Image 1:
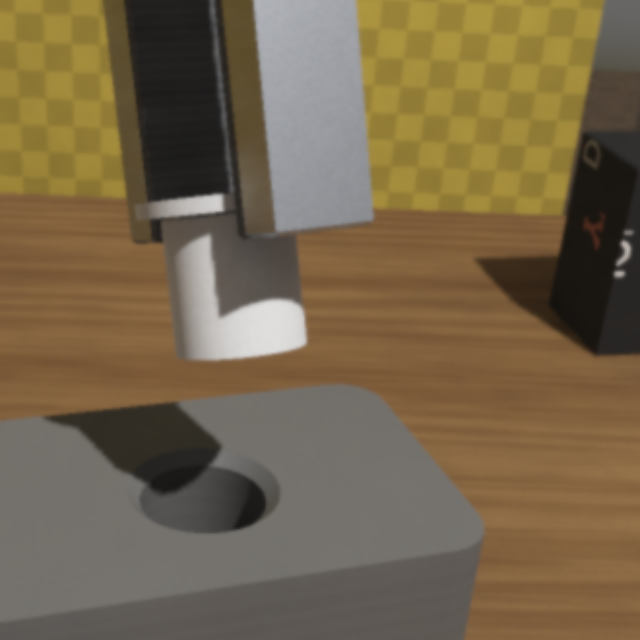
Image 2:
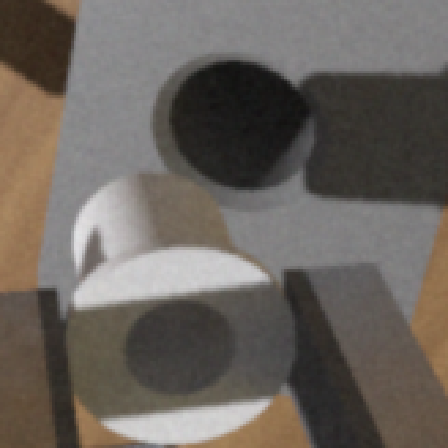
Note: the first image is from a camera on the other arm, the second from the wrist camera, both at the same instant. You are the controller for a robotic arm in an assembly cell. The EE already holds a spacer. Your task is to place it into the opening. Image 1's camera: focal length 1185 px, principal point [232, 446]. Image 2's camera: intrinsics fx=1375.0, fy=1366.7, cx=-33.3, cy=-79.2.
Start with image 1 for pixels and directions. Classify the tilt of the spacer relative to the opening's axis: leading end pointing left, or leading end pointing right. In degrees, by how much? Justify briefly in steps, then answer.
Leading end at [241, 349]
20 mm back along its center line: [225, 198]
If it were straight, that would be at [248, 207]
The difference has a component of 23.5 px left
At about 7.75 px/mm, that's 23.5 / 7.75 = 3.0 mm
Its rear end leans asin(3.0 / 20) = 9° that way, so its leading end points right
Answer: 9 degrees right
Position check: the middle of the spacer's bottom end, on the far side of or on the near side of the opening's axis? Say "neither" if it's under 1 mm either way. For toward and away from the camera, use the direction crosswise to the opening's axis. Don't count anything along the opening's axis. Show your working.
Image 1: leading end at [241, 349], opening at [203, 488]
Image 2: leading end at [149, 238], opening at [238, 132]
Let g be the gap along the axis, d the offset away from image 1's camera, and s the offset to the right in image 1
s ≈ 4.4 mm
In image 1 it looks 19.0 mm out along the axis: 0.83 g + 0.55 d - 0.01 s = 19.0
In image 2 it looks -5.0 mm across the axis (right is positive): 0.98 d - 0.18 s = -5.0
Solving: g = 25.8 mm, d = -4.3 mm
Answer: near side
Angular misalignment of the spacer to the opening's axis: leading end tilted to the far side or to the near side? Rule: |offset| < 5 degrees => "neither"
near side
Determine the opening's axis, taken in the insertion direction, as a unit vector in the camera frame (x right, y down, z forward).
[-0.04, 0.85, 0.52]
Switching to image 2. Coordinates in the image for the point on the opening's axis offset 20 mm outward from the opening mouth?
[209, 207]
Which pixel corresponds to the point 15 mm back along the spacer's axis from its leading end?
[170, 316]
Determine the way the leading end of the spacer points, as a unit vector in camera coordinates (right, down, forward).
[-0.03, -0.33, 0.94]
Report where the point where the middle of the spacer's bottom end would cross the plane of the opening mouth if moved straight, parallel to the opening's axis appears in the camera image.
[193, 140]
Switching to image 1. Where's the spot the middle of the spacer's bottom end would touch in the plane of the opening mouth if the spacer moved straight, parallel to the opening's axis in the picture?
[232, 506]
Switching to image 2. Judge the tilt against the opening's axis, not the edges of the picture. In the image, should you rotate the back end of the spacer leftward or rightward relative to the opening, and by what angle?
Leftward, 21°
